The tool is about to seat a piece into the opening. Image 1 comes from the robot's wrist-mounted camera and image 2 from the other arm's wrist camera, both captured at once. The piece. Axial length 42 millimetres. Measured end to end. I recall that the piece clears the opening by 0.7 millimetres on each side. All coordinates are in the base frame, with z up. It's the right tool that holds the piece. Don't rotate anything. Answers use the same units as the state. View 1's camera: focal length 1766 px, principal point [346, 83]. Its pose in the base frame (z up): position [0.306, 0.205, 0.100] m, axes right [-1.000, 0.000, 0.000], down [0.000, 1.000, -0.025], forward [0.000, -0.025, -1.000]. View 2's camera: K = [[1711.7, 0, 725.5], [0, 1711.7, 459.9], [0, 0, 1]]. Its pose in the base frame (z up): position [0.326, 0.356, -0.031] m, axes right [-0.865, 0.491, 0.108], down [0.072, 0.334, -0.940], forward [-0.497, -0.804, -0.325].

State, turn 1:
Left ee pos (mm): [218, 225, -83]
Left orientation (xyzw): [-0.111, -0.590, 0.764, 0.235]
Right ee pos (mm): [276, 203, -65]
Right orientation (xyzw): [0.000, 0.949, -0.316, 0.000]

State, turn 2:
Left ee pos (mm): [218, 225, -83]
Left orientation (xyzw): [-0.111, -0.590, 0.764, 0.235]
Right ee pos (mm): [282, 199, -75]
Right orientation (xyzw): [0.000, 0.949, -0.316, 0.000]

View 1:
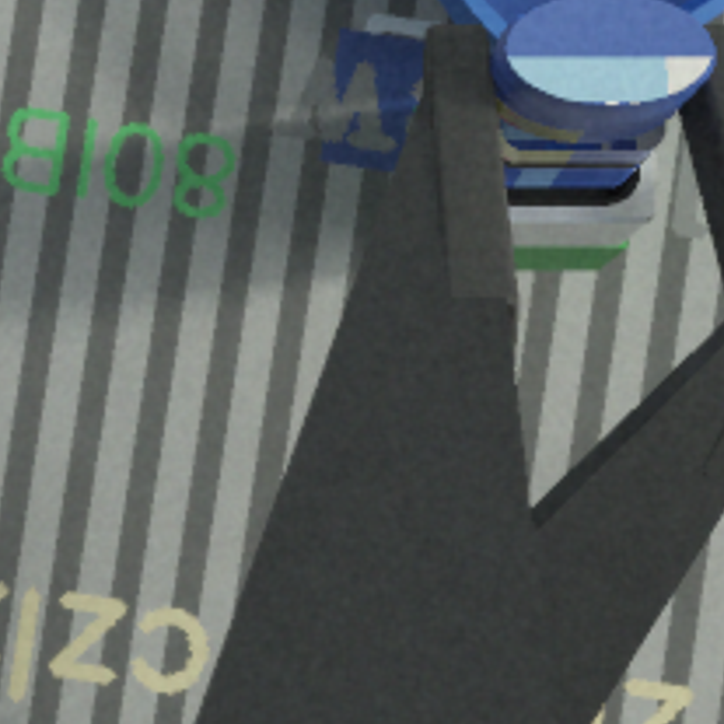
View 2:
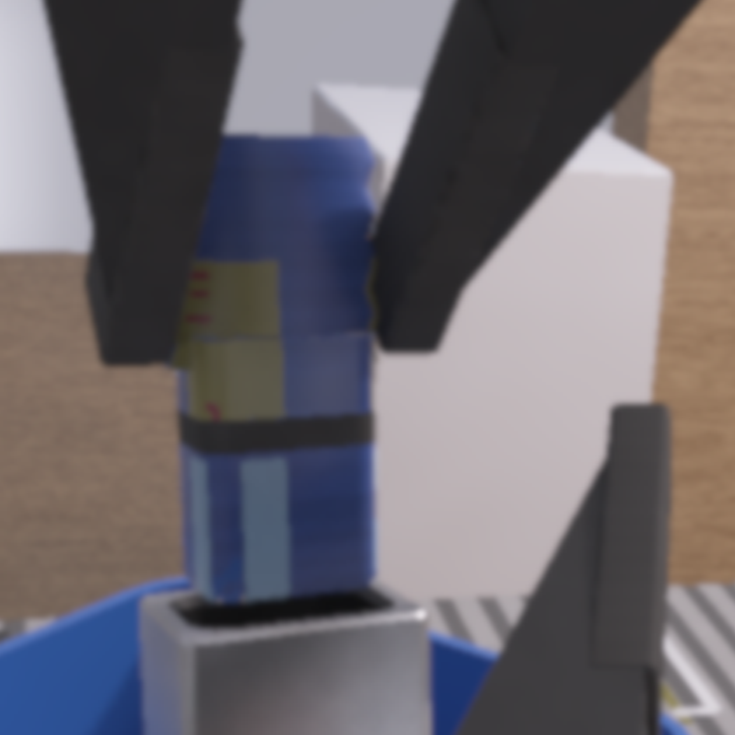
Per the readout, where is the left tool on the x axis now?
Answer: 218 mm
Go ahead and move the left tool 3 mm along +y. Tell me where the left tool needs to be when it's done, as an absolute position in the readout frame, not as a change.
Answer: [218, 228, -83]
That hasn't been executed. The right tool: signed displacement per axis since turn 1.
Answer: [6, -4, -10]
